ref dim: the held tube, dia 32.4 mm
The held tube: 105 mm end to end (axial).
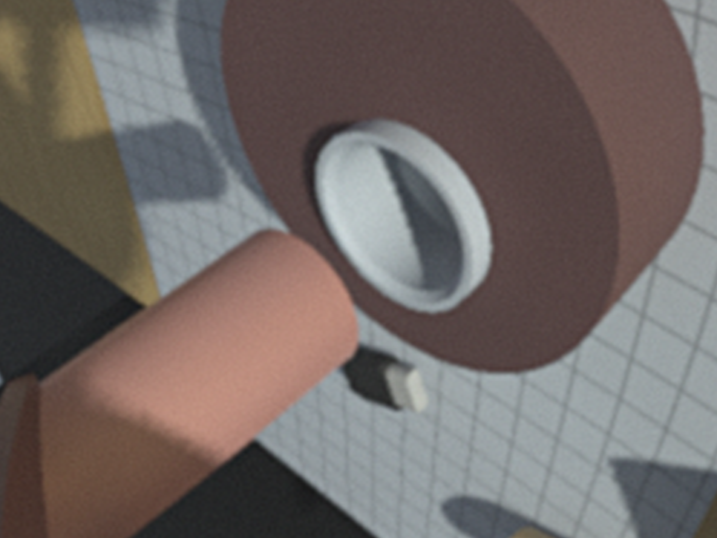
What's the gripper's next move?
Swing the held tube's tail end 2 deg away from the camera, pivoting on its leading end. Move the held tube 4.4 mm toward the camera. Then push it straight in.
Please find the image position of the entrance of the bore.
[390, 225]
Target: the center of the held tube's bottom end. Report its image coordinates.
[299, 296]
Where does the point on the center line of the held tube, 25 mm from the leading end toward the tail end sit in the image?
[211, 364]
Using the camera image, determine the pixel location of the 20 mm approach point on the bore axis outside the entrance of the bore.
[329, 273]
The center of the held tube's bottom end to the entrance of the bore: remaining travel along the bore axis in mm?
26.7 mm
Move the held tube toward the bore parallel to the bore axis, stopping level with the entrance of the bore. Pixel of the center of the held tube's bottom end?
[381, 232]
